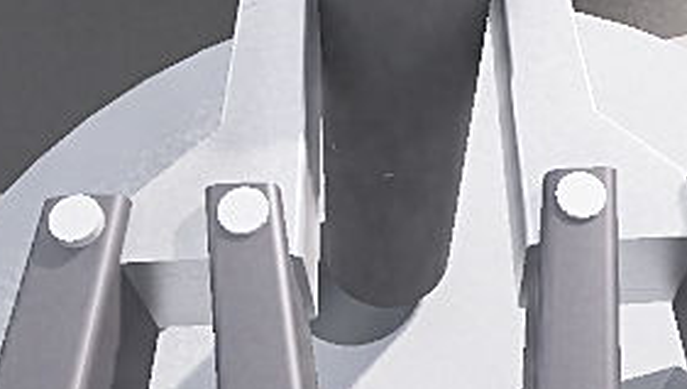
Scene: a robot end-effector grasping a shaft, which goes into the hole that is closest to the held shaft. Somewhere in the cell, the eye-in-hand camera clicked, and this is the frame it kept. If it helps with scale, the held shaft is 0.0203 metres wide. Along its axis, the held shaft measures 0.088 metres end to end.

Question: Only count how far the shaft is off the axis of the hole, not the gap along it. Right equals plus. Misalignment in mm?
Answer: 6 mm
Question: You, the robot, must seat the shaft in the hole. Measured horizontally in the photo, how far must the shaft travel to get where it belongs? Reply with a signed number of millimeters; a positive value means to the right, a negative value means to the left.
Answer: -6 mm
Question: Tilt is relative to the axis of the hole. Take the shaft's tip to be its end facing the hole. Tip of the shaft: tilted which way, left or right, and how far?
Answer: 4.5° to the left
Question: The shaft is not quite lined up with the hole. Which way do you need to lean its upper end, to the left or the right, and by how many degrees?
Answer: To the left, 4.5°
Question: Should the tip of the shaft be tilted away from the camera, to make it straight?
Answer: Yes
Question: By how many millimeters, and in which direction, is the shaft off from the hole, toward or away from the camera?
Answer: 2 mm away from the camera
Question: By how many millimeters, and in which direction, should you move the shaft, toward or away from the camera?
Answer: 2 mm toward the camera
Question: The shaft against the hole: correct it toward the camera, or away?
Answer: toward the camera
